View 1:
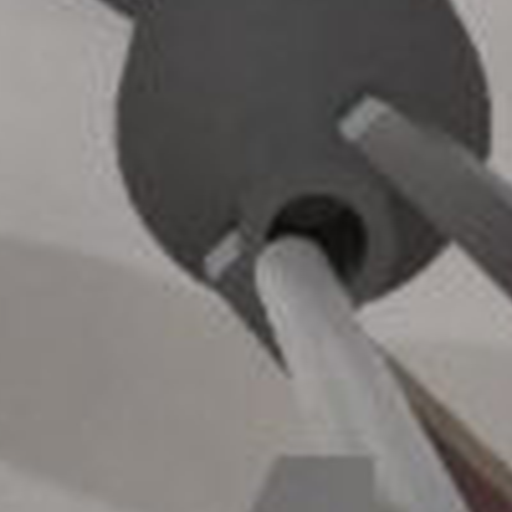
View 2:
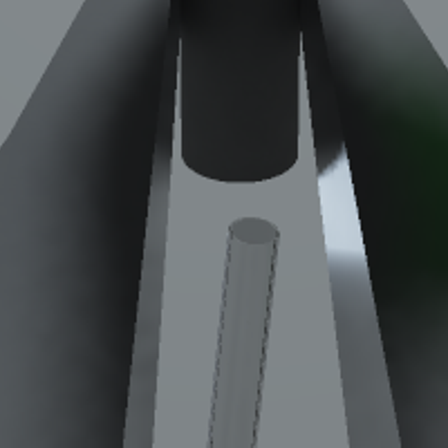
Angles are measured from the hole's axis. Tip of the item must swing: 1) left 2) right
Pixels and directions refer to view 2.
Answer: 1

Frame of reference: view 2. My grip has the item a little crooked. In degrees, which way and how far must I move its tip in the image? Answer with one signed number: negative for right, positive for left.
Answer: 5°

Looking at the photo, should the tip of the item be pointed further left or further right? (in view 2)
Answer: It should be pointed further left.

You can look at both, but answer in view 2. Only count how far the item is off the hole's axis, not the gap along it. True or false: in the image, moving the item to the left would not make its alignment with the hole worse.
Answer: True

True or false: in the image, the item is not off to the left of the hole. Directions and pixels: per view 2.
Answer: True

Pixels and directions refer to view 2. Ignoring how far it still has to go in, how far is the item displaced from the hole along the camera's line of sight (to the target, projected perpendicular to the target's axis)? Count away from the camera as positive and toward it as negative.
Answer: +1 mm
